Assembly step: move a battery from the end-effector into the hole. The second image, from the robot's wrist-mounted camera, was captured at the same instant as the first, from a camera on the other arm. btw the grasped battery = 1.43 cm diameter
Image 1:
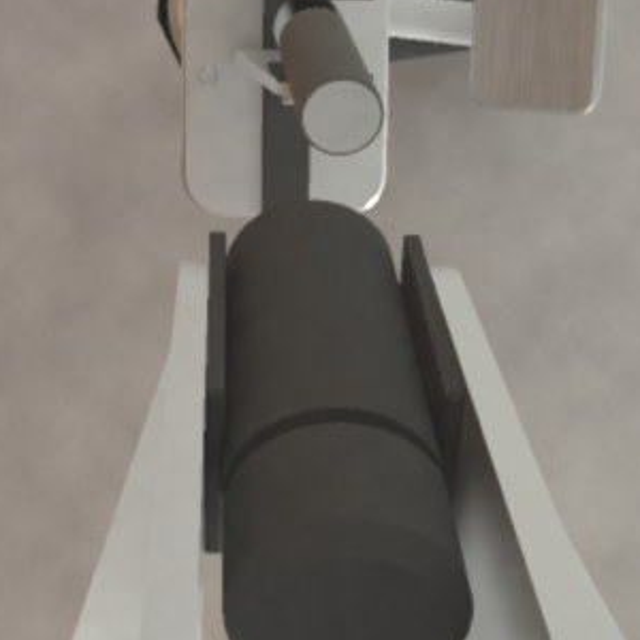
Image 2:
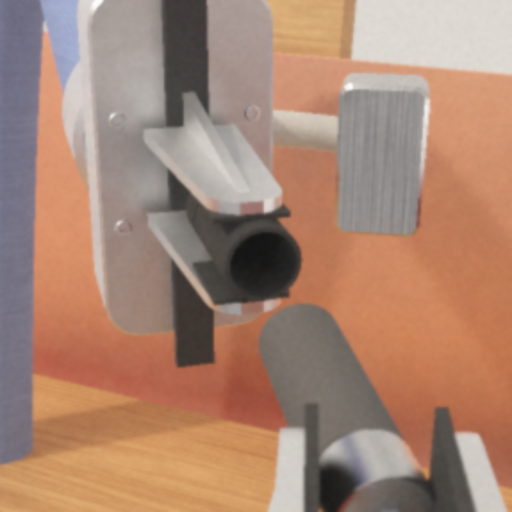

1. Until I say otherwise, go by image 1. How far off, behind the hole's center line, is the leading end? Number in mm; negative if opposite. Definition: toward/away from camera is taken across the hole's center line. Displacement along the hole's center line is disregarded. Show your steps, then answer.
Image 1: leading end at [341, 117], hole at [308, 270]
Image 2: leading end at [298, 339], hole at [263, 264]
Let g be the gap along the axis, d the offset away from image 1's camera, and s the offset to the right in image 1
s ≈ 7.7 mm
In image 1 it looks 24.3 mm out along the axis: 0.56 g - 0.83 d + 0.04 s = 24.3
In image 2 it looks -2.9 mm across the axis (right is positive): -0.71 d + 0.71 s = -2.9
Solving: g = 60.3 mm, d = 11.8 mm
Final answer: +11.8
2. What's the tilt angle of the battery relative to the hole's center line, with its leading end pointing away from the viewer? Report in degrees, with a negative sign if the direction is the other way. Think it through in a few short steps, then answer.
Leading end at [341, 117]
50 mm back along its center line: [308, 26]
If it were straight, that would be at [320, 10]
The difference has a component of 14.2 px away from the viewer
At about 4.52 px/mm, that's 14.2 / 4.52 = 3.1 mm
Its back end leans asin(3.1 / 50) = 4° that way, so its leading end points toward the viewer
Final answer: -4
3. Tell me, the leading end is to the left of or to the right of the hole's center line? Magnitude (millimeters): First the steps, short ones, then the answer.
Leading end at [341, 117], hole at [308, 270]
Gap along the axis ≈ 60.8 mm
Pushed straight in, it lands at [388, 345]
Its miss has a component of 67.0 px to the right
Scale that way ≈ 8.74 px/mm
Offset = 67.0 / 8.74 = 7.7 mm
Final answer: 7.7 mm right
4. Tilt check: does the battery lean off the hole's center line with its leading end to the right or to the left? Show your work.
Leading end at [341, 117]
50 mm back along its center line: [308, 26]
If it were straight, that would be at [320, 10]
The difference has a component of 13.8 px to the left
At about 4.89 px/mm, that's 13.8 / 4.89 = 2.8 mm
Its back end leans asin(2.8 / 50) = 3° that way, so its leading end points to the right
Final answer: right
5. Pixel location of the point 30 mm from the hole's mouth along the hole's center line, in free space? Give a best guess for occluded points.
[294, 148]
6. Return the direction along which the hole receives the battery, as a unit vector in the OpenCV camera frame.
[-0.03, 0.40, -0.92]
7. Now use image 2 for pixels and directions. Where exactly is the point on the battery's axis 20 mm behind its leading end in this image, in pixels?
[327, 400]
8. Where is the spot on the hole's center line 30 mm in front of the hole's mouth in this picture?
[301, 314]
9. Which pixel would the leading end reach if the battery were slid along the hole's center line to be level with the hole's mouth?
[220, 228]
